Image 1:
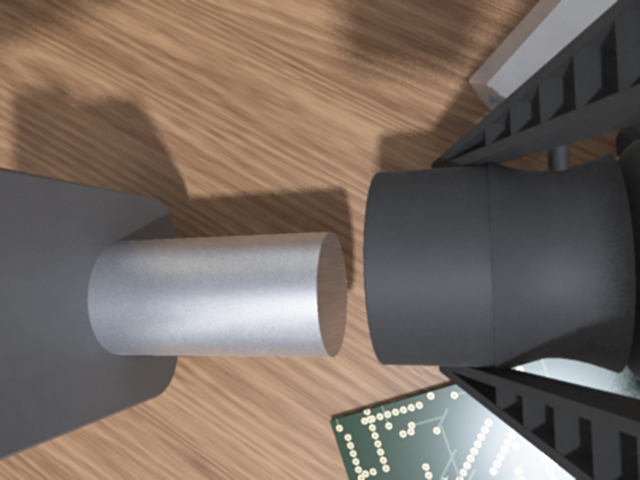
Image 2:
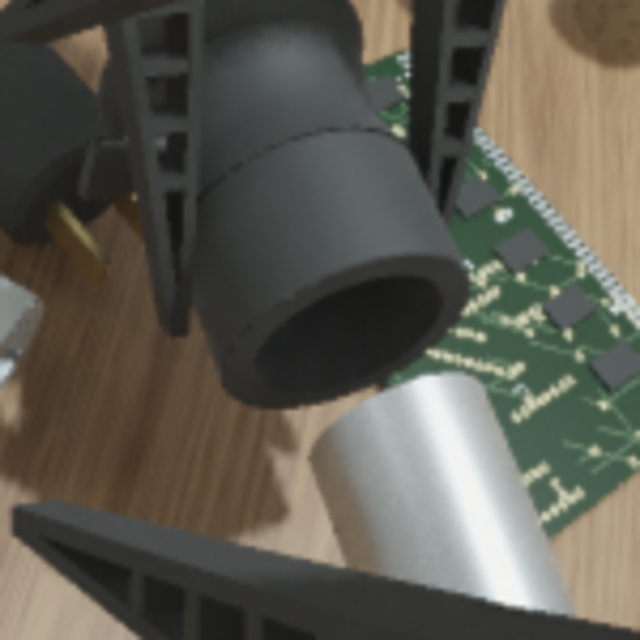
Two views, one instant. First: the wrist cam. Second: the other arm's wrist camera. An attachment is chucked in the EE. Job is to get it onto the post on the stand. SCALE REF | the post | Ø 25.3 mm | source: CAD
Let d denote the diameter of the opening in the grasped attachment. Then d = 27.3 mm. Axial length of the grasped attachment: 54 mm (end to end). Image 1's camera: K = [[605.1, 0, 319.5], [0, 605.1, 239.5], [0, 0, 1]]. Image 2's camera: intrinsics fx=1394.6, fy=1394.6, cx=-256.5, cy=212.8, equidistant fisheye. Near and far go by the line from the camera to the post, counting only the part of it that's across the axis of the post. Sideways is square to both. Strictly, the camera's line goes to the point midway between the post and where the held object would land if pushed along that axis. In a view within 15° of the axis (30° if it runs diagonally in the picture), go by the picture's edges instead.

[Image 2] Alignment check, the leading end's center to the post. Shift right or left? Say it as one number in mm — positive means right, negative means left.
1.3
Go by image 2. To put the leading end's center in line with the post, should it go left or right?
right
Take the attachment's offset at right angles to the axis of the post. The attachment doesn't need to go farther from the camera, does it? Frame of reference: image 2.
Yes, it does.
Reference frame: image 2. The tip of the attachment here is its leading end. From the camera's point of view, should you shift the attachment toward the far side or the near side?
The far side
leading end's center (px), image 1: (382, 267)
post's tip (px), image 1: (333, 293)
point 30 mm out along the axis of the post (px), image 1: (486, 291)
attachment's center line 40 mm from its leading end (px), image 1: (613, 262)
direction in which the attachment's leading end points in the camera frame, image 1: [-0.96, 0.04, 0.27]
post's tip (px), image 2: (396, 426)
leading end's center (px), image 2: (349, 338)
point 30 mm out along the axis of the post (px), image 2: (318, 244)
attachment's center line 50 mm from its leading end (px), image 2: (224, 60)
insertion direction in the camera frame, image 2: [0.13, 0.78, -0.61]
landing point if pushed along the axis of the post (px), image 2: (379, 410)
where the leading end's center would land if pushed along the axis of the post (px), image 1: (325, 269)
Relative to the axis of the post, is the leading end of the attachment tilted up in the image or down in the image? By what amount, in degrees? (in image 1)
0 degrees
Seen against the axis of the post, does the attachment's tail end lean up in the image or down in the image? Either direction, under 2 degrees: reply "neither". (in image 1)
neither
